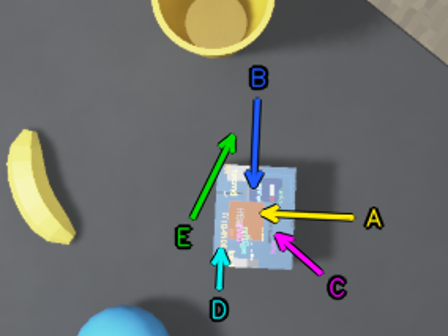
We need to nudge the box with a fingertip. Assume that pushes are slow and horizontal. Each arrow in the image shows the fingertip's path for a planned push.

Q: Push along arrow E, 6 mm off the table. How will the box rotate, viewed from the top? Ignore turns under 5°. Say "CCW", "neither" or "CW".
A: CW
